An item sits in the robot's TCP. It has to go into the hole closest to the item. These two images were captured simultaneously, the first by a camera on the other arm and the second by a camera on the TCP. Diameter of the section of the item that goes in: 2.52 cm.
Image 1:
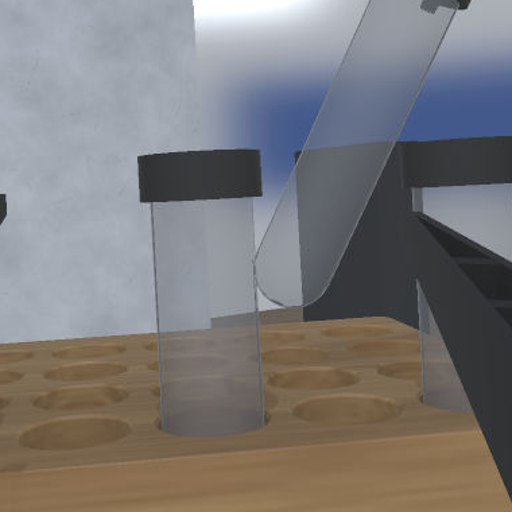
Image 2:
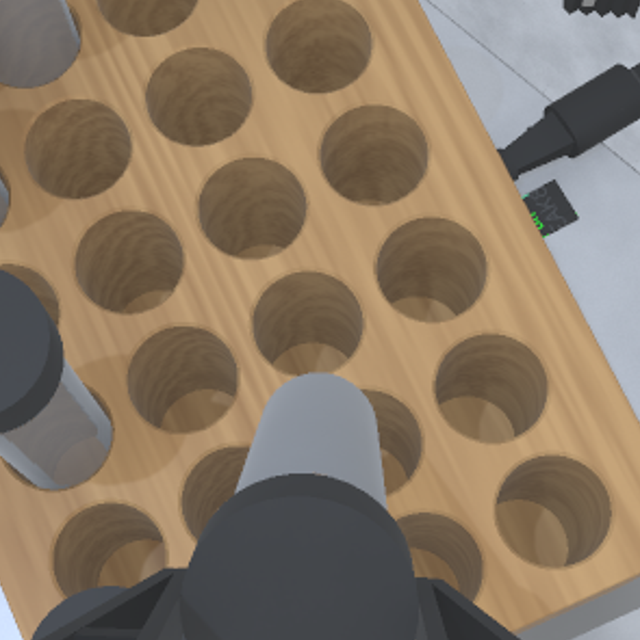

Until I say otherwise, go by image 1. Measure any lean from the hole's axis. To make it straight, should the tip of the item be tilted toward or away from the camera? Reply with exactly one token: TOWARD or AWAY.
TOWARD

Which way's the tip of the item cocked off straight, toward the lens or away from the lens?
Away

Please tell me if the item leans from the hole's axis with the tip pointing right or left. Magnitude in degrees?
Left, 27°

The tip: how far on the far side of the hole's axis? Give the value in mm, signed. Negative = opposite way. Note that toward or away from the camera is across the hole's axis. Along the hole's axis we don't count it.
-10.3
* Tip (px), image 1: (276, 302)
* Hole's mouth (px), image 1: (288, 354)
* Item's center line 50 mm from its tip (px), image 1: (341, 161)
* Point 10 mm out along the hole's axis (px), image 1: (286, 325)
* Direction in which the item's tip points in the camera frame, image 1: [-0.39, 0.91, 0.15]
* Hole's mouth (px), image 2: (365, 443)
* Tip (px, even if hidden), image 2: (319, 419)
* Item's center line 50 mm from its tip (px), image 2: (313, 475)
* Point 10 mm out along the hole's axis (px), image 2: (366, 431)
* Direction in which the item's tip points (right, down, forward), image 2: [0.04, -0.32, 0.95]
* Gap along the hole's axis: 19.1 mm
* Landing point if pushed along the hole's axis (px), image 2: (321, 441)
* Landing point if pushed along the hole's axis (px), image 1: (279, 361)

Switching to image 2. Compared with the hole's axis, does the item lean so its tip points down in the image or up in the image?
Up

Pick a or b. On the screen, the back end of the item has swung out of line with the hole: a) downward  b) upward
a
